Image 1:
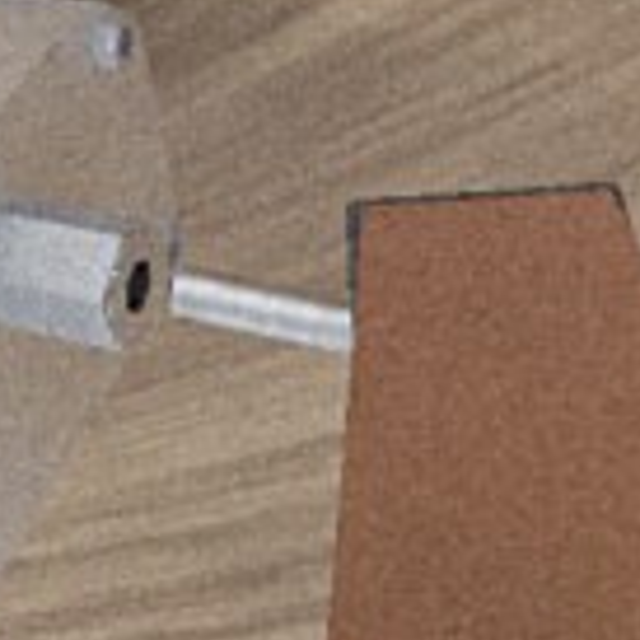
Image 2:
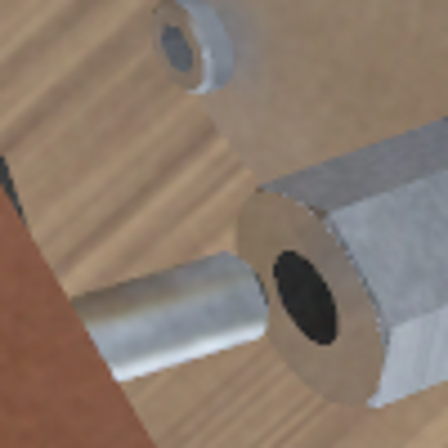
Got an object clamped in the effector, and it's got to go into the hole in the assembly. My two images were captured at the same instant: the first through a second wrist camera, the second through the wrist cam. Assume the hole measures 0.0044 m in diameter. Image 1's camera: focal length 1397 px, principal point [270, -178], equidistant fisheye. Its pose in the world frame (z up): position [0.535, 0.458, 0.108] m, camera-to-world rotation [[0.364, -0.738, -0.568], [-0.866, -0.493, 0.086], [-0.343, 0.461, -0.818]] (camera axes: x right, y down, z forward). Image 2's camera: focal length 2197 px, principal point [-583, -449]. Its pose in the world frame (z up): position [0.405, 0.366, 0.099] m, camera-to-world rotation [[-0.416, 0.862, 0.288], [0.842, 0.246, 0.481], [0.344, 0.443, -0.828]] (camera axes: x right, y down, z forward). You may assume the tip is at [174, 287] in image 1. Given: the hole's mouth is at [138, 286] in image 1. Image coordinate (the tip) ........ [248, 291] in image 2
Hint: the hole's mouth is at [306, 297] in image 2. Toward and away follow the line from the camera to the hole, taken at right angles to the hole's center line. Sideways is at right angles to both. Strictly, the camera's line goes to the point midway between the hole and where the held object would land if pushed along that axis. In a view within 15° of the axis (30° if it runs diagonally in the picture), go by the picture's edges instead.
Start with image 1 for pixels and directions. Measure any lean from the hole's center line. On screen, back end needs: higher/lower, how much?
Higher, 2°
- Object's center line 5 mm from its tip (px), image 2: [157, 320]
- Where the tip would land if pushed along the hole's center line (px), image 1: [144, 281]
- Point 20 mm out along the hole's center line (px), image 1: [389, 332]
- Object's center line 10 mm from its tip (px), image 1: [298, 315]

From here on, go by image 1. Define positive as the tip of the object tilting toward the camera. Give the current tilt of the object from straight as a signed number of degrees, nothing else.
3

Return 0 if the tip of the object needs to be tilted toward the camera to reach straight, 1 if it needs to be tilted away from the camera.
1
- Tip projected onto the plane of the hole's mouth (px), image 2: [293, 275]

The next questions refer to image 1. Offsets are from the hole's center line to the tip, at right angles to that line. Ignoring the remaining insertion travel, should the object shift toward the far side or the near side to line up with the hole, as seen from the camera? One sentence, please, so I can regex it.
It should shift toward the near side.

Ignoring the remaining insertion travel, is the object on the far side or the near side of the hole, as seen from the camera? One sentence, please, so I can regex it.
It is on the far side.
